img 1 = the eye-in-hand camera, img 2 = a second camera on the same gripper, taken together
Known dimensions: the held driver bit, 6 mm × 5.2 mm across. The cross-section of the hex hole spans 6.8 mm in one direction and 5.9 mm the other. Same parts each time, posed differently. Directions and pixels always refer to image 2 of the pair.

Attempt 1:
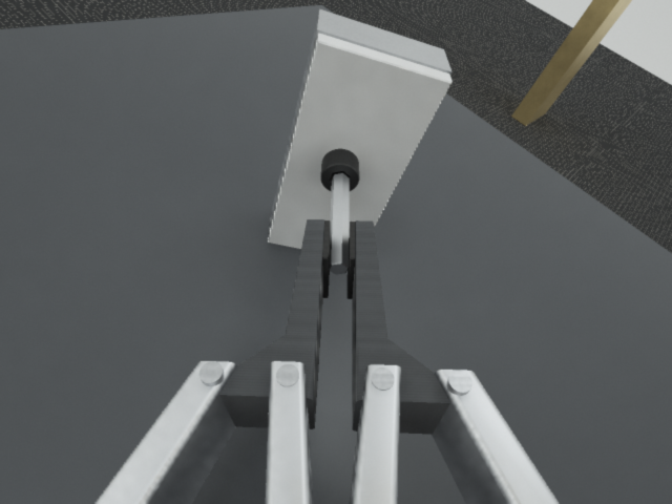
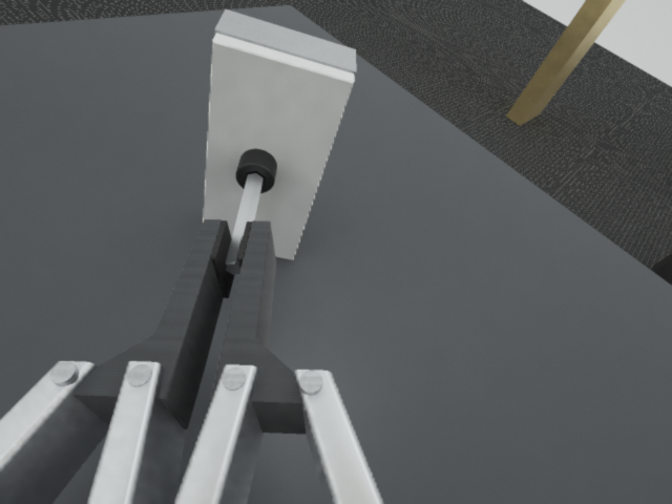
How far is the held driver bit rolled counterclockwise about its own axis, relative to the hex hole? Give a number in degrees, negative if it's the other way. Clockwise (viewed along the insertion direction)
0
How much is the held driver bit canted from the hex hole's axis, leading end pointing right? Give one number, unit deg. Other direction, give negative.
0
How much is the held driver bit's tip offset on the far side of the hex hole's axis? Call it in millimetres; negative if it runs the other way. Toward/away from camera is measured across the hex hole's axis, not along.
-0.3
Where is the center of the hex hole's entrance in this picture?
(255, 179)
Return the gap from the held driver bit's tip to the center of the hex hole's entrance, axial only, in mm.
0.2

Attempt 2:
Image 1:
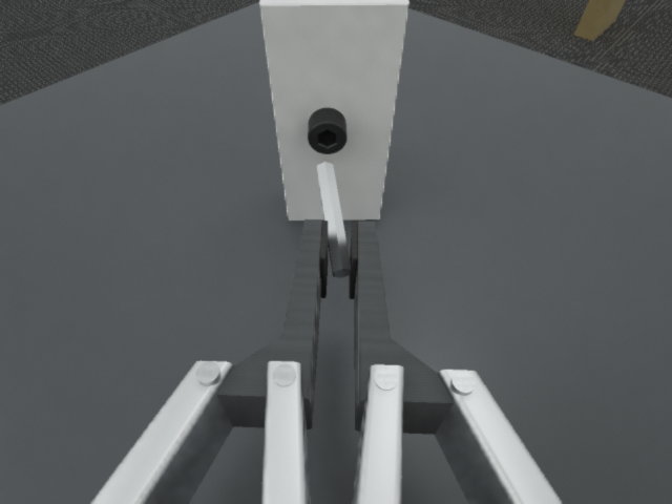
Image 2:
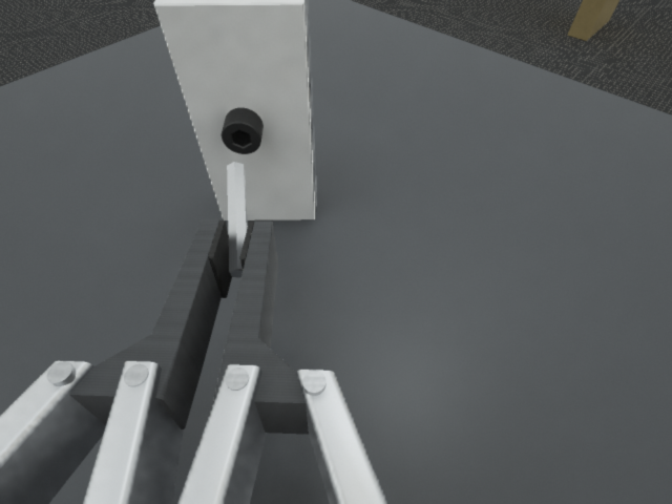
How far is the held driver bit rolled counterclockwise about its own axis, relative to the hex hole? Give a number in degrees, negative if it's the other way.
-1
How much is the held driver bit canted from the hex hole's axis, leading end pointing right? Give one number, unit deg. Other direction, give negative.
-10
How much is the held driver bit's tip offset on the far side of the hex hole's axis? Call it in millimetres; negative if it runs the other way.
3.3
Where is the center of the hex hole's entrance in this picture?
(241, 139)
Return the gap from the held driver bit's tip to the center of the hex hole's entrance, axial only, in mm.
10.3

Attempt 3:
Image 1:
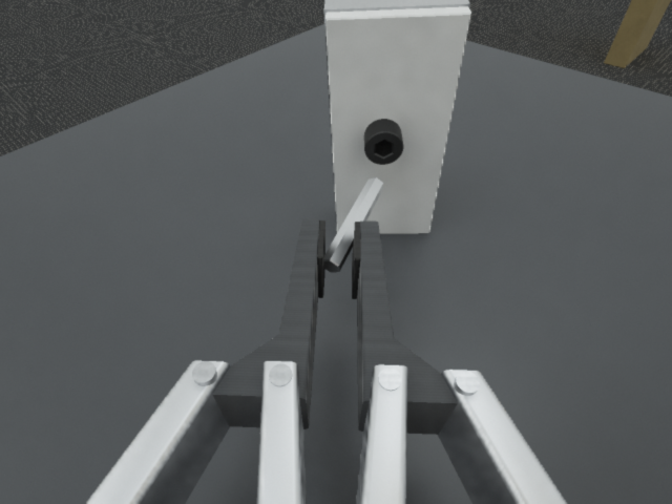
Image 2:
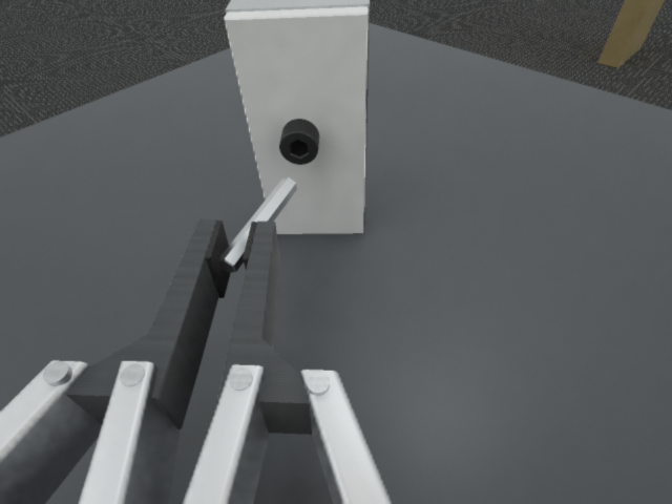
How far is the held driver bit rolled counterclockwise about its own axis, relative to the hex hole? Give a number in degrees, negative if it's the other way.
-1
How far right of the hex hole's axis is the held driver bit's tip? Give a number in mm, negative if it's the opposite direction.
-1.1
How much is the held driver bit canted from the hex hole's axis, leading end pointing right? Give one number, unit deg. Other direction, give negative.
21
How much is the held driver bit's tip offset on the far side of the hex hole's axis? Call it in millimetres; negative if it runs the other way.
7.5
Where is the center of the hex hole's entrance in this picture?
(298, 149)
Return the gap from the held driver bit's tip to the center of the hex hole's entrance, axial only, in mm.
9.7
